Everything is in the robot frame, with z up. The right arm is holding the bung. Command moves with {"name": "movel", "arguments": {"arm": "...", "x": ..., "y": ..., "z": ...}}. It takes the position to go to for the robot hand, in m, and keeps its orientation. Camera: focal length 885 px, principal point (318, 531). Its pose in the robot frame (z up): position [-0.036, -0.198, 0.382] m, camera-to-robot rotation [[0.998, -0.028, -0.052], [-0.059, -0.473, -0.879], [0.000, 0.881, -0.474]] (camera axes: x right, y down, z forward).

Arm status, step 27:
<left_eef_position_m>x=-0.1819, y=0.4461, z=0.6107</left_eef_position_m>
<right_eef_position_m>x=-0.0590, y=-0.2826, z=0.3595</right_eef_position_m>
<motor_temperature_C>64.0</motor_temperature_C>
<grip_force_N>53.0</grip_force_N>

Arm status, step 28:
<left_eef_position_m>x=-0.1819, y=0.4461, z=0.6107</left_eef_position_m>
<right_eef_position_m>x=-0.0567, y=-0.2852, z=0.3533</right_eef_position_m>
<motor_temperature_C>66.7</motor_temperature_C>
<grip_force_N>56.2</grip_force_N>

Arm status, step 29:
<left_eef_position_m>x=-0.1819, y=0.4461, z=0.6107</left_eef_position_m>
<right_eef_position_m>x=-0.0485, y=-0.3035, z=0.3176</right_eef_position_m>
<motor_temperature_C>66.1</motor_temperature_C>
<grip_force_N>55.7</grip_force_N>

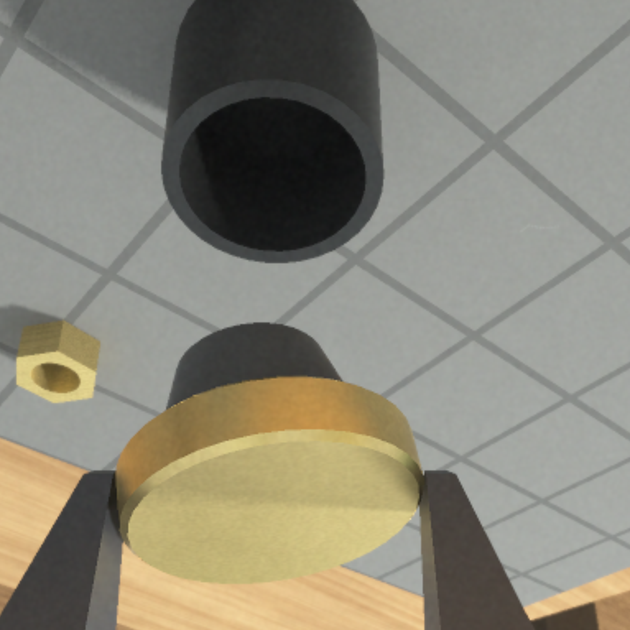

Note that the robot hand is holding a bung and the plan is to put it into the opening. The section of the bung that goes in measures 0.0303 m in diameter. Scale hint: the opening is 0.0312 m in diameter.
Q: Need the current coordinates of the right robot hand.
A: x=-0.0485, y=-0.3035, z=0.3176
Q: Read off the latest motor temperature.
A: 66.1 C
